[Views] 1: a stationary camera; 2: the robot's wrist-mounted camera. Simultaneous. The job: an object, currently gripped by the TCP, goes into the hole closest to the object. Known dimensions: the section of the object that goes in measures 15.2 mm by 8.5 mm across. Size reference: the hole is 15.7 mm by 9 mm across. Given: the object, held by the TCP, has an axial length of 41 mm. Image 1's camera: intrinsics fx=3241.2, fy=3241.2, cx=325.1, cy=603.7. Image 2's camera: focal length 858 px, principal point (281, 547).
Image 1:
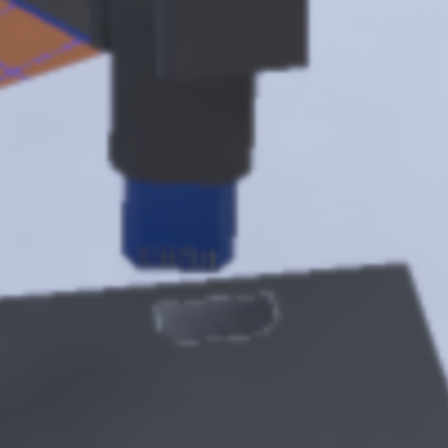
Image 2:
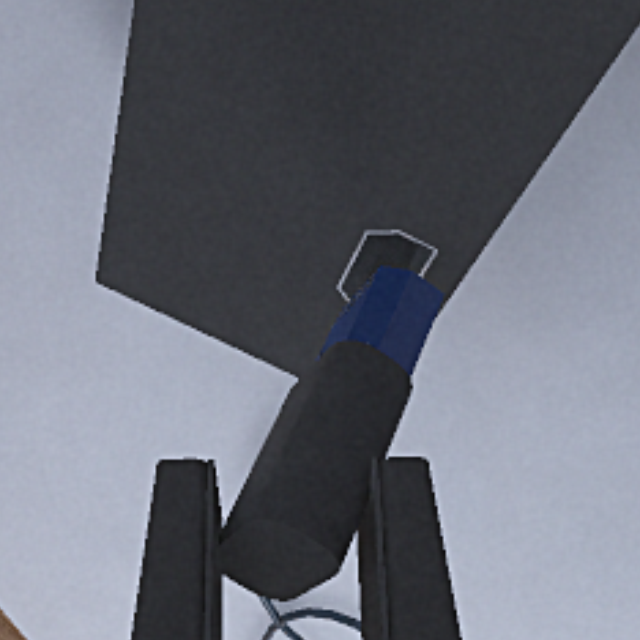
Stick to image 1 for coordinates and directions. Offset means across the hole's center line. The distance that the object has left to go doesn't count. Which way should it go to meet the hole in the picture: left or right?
Right

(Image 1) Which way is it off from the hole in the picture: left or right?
Left

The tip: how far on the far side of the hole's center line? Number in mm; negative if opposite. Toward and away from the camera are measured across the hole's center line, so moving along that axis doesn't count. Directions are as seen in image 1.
0.8

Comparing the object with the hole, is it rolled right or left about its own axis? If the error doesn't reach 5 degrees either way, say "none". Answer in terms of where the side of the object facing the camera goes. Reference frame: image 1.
Left

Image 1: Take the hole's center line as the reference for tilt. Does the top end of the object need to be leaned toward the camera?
No

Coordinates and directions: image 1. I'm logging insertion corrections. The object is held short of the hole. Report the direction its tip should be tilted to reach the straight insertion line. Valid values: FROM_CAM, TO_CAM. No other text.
TO_CAM

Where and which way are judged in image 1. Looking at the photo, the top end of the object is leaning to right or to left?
right

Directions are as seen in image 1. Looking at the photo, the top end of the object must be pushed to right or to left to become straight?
left
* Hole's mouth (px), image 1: (217, 319)
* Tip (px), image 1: (178, 254)
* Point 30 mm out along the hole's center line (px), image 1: (214, 128)
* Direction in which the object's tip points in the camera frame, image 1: [-0.05, 0.75, 0.66]
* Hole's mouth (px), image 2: (382, 275)
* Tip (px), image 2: (386, 306)
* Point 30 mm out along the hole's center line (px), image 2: (320, 436)
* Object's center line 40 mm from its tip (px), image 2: (274, 555)
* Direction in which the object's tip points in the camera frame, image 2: [0.36, -0.82, 0.45]
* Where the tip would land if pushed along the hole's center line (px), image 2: (404, 255)
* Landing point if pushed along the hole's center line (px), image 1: (180, 316)

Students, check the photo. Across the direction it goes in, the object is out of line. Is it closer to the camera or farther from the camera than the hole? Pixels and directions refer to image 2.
Closer

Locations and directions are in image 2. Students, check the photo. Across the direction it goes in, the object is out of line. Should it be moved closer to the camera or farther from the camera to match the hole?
Farther
